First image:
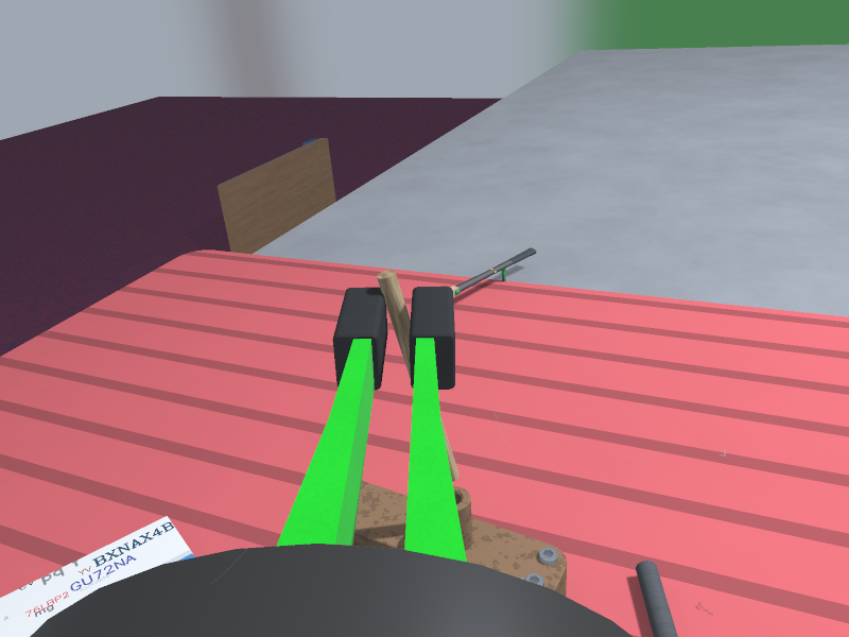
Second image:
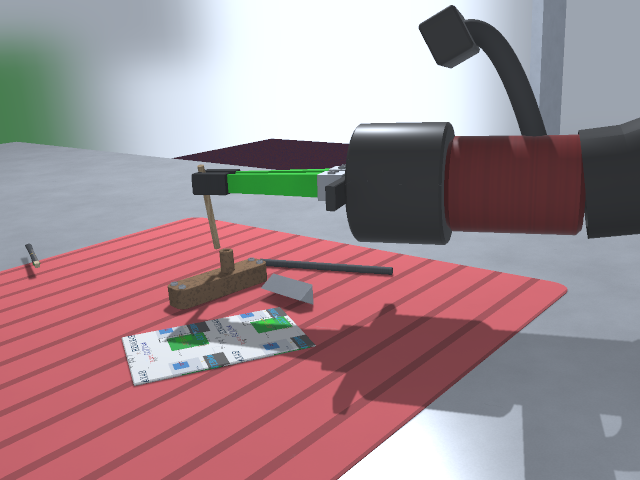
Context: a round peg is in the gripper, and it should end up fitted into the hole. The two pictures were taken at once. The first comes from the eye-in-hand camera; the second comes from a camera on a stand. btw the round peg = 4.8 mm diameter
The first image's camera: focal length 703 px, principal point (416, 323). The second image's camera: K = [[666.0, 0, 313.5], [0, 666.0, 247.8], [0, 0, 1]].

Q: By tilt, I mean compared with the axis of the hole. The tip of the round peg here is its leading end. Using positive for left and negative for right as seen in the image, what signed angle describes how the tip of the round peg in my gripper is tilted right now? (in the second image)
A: -5°

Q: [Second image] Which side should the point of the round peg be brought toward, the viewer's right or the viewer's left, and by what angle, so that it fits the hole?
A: The viewer's left, 5°

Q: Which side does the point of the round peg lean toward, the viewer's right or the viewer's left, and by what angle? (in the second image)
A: The viewer's right, 5°

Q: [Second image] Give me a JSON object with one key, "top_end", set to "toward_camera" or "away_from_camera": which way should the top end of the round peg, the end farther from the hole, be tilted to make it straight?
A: {"top_end": "away_from_camera"}

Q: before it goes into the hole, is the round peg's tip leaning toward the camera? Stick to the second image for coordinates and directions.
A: no

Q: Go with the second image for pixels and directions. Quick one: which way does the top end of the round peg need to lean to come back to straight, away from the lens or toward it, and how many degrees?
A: Away from the lens, 10°

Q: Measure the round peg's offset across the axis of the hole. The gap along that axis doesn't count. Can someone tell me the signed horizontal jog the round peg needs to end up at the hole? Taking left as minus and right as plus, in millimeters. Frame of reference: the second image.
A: +6.2 mm

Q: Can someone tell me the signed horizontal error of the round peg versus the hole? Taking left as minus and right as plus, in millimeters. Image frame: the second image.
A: -6.2 mm

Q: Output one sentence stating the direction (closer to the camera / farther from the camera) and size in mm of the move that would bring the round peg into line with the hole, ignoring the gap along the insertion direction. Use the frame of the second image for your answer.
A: Move it 3.2 mm closer to the camera.

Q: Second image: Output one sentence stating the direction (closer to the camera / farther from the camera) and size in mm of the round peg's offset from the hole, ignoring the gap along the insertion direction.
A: The round peg is 3.2 mm farther from the camera.

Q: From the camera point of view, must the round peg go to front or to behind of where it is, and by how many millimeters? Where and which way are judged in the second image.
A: To front, 3.2 mm
